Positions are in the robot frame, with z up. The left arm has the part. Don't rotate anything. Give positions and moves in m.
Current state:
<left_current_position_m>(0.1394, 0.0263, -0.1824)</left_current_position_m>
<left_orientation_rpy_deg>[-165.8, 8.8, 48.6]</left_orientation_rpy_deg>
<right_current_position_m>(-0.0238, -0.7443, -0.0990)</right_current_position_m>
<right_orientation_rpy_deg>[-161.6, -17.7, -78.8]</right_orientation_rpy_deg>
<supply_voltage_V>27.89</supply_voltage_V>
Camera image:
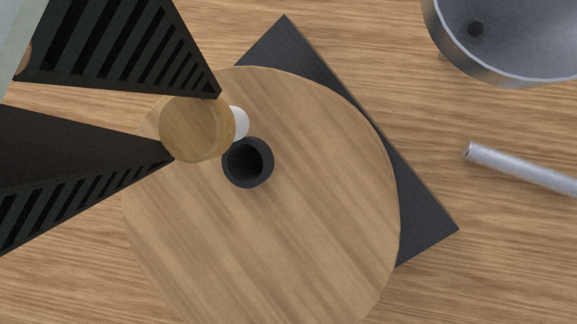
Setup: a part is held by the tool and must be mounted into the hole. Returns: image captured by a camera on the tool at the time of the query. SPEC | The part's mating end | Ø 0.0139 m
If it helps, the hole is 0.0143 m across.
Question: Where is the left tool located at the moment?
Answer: (0.1394, 0.0263, -0.1824)
